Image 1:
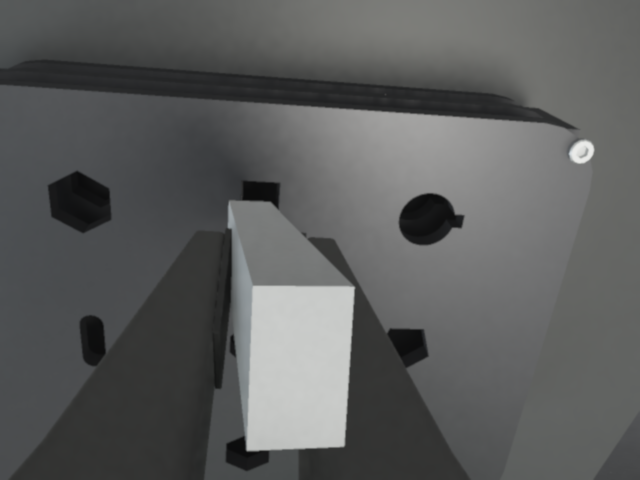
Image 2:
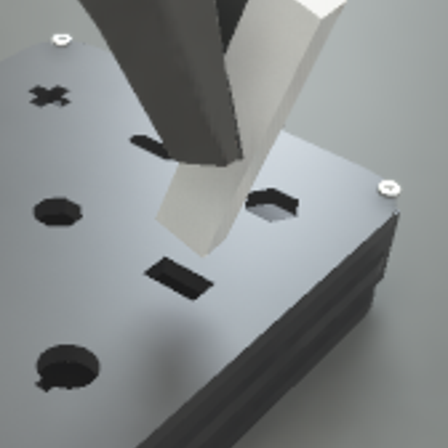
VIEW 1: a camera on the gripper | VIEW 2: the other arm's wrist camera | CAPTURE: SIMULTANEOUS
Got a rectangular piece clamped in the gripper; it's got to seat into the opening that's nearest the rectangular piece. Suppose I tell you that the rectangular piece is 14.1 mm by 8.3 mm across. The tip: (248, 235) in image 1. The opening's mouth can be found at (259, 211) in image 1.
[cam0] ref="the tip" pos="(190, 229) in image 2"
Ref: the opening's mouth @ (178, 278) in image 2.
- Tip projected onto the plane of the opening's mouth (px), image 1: (249, 211)
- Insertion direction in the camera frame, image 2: [-0.05, 0.79, 0.61]
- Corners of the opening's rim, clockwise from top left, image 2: (142, 273), (164, 256), (215, 283), (193, 301)
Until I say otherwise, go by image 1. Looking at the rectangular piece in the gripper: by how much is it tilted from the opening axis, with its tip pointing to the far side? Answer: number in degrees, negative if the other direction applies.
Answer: 16.4
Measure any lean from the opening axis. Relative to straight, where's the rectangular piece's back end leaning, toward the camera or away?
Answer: It's leaning toward the camera.
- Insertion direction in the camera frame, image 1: [-0.08, -0.43, 0.90]
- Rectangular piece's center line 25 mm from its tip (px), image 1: (257, 259)
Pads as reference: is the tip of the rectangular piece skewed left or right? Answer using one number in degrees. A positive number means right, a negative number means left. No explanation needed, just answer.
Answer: -5.6
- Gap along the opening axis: 13.0 mm
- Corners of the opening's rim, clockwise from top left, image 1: (241, 180), (280, 182), (276, 241), (239, 239)
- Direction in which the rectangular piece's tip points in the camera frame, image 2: [-0.21, 0.61, 0.76]
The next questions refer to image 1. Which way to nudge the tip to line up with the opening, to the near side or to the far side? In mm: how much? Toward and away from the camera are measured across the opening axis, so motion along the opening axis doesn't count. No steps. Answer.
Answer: 0.0 mm
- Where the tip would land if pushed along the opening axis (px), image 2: (184, 274)
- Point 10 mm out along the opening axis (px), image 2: (183, 244)
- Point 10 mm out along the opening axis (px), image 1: (259, 229)
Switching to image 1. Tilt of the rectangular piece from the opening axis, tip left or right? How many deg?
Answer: 4.2 degrees left
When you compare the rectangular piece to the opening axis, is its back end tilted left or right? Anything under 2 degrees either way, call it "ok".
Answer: Right
